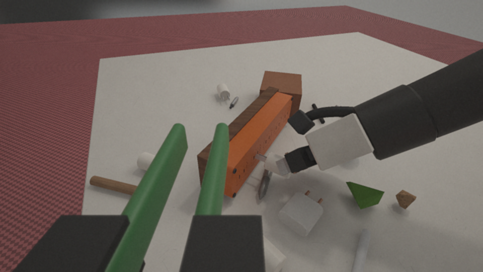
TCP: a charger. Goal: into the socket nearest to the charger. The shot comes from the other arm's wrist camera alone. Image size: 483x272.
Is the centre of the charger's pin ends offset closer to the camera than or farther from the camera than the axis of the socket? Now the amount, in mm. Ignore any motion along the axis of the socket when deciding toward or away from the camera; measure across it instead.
Hard to tell from this view: somewhere between 17.0 mm closer and 4.0 mm farther. I'd look again from closer, or from another side.
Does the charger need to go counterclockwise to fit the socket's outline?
Yes
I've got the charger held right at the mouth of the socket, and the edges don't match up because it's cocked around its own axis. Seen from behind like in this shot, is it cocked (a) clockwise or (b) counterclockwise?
a
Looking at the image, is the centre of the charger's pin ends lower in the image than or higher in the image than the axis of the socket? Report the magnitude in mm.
lower, 0.1 mm
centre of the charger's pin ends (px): (256, 155)
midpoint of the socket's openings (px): (255, 155)
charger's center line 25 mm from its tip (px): (272, 162)
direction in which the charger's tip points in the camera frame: [-0.85, -0.34, 0.40]
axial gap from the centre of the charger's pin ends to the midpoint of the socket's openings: 1.8 mm
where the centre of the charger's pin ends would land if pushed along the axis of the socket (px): (255, 155)
